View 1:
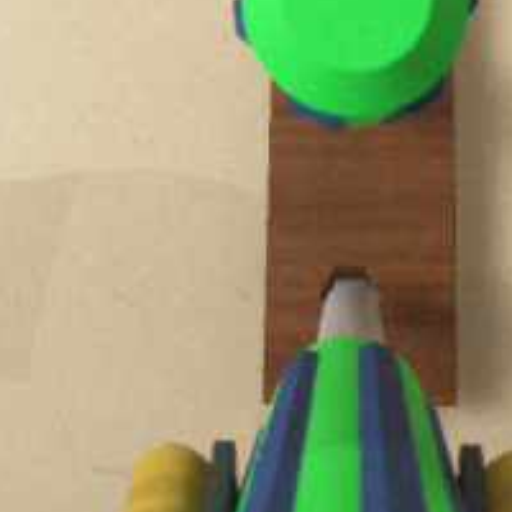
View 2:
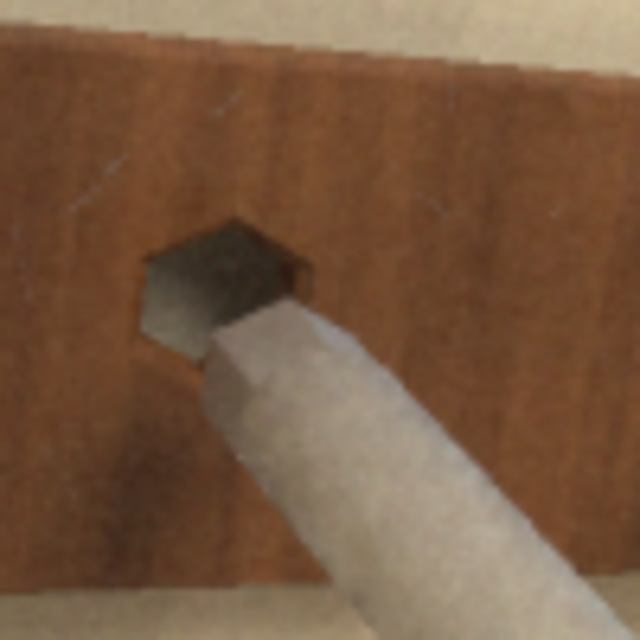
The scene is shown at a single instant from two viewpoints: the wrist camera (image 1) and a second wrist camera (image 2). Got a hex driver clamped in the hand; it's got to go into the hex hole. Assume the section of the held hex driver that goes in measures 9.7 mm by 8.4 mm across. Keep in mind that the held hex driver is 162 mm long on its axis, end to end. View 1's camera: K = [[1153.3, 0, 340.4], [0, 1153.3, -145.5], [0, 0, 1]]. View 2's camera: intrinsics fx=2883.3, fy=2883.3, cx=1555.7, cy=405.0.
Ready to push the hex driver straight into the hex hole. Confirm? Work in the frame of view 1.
Yes. It's lined up and straight, so push it straight in.
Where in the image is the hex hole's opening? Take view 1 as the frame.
(351, 295)
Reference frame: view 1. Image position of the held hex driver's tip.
(351, 304)
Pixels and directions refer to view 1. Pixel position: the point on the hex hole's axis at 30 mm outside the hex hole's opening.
(351, 319)
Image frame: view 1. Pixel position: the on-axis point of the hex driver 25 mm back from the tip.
(351, 326)
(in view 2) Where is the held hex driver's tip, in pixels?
(274, 368)
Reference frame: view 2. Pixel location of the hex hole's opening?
(223, 308)
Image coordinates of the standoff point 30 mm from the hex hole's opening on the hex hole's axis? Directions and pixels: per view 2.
(377, 487)
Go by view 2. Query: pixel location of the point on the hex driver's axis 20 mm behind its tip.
(380, 493)
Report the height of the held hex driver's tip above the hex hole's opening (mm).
11
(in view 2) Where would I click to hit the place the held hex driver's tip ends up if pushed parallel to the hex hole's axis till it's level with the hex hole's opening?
(222, 308)
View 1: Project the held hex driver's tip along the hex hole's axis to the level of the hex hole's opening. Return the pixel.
(351, 296)
